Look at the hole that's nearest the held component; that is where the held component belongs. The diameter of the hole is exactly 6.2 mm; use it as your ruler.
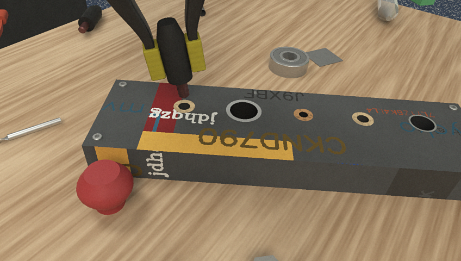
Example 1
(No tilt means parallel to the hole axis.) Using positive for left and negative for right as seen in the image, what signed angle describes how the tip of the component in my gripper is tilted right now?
-9°
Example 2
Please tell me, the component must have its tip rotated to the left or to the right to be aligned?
To the left.
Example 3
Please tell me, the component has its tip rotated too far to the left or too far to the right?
Too far to the right.
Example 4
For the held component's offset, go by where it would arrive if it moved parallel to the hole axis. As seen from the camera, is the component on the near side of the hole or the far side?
near
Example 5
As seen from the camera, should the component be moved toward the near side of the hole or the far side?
far
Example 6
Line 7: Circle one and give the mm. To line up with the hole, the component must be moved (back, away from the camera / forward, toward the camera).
Back, away from the camera, 2.7 mm
